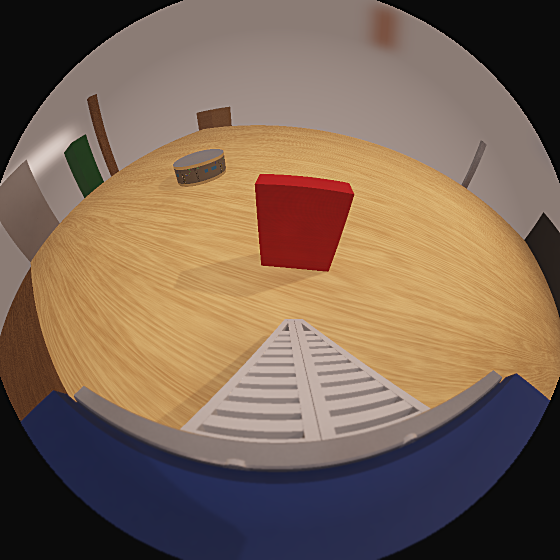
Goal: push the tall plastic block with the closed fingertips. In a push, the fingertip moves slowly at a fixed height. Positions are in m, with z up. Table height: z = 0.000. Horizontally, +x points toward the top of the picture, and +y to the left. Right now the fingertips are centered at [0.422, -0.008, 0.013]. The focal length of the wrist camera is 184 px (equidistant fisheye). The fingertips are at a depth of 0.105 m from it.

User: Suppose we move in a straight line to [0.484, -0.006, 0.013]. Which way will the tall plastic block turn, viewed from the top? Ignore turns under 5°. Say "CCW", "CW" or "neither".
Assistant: CW
